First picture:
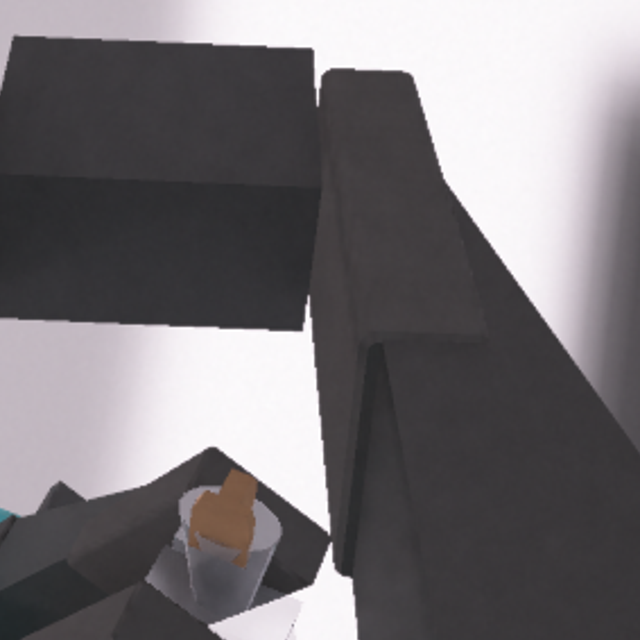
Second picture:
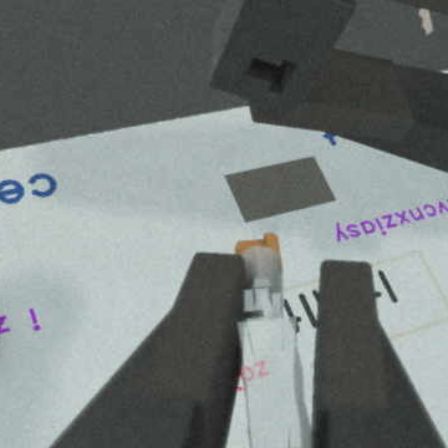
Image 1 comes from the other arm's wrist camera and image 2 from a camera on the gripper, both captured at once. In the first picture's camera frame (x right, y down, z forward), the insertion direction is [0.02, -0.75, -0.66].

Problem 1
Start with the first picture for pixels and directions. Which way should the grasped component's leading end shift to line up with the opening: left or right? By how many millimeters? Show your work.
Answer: Tip at (233, 490), opening at (214, 258)
Gap along the axis ≈ 39.8 mm
Pushed straight in, it lands at (252, 259)
Its miss has a component of 38.1 px right
Scale that way ≈ 10.17 px/mm
Offset = 38.1 / 10.17 = 3.7 mm
Answer: 3.7 mm left
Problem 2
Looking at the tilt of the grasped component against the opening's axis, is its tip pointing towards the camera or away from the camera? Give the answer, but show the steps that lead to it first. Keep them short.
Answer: Tip at (233, 490)
20 mm back along its center line: (221, 595)
If it were straight, that would be at (225, 578)
The difference has a component of 17.8 px towards the camera
At about 7.18 px/mm, that's 17.8 / 7.18 = 2.5 mm
Its rear end leans asin(2.5 / 20) = 7° that way, so its tip points away from the camera
Answer: Away
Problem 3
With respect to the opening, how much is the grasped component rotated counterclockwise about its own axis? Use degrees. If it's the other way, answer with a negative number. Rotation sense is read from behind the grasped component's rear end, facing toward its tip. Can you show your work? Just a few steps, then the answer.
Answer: Across its tip, its midline runs from (210, 481) to (256, 499)
Matched to the opening, that would run from (208, 488) to (258, 491)
So it's rolled about 22° counterclockwise
Answer: +22
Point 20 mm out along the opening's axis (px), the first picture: (207, 385)
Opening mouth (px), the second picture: (269, 72)
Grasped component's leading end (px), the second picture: (255, 244)
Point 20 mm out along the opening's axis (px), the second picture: (267, 146)
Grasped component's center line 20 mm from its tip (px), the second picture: (267, 346)
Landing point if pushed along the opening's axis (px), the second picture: (262, 86)
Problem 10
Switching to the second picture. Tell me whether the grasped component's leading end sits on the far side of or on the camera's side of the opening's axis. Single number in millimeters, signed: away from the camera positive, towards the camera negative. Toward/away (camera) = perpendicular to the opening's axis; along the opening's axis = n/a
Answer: +3.5
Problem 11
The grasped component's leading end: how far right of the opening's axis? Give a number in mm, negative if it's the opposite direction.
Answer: -1.3
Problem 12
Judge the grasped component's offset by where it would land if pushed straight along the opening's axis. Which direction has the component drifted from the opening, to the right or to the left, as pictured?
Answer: It has drifted to the left.
